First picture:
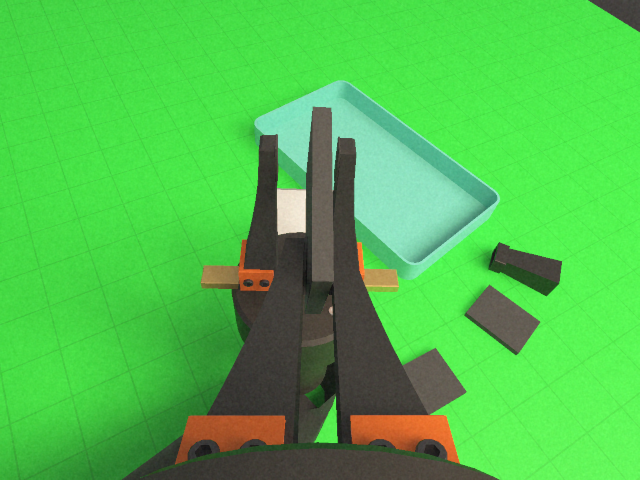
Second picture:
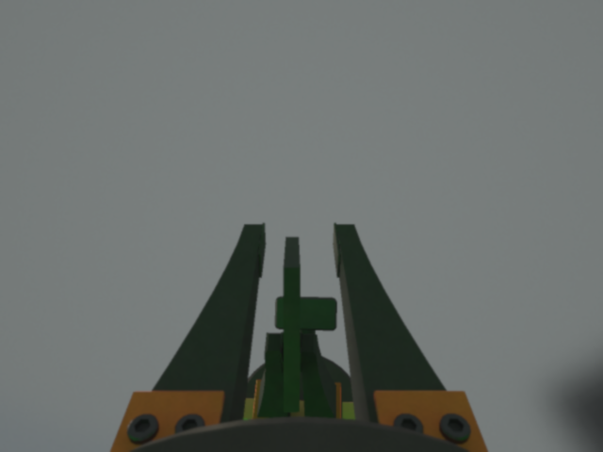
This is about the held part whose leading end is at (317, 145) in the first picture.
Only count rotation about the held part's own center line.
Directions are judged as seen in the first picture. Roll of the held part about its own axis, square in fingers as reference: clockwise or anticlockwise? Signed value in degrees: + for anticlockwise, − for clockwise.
-4.1

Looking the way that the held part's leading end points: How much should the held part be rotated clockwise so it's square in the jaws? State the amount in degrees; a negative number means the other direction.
-4.1
